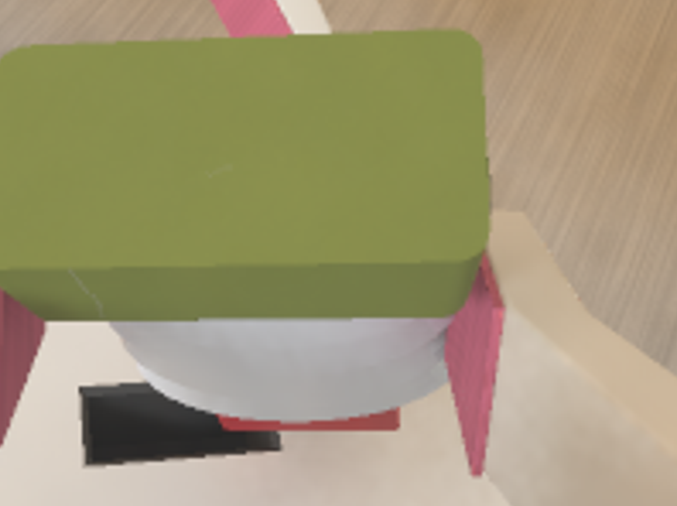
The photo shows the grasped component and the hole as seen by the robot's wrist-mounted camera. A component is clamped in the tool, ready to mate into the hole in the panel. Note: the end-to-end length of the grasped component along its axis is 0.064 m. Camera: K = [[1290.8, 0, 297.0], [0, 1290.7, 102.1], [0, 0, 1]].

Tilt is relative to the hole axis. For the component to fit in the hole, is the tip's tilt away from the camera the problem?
Yes
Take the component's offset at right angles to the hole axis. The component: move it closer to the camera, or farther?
Closer
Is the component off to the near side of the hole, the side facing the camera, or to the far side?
far
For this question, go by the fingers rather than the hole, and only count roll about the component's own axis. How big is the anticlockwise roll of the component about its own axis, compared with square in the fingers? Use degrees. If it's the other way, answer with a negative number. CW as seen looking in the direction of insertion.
0
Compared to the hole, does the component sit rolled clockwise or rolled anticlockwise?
clockwise
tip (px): (313, 400)
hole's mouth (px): (180, 418)
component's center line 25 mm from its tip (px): (286, 323)
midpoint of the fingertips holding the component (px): (251, 269)
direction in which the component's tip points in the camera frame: [0.13, 0.53, 0.84]
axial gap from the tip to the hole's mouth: 4 mm
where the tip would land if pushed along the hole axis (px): (307, 415)
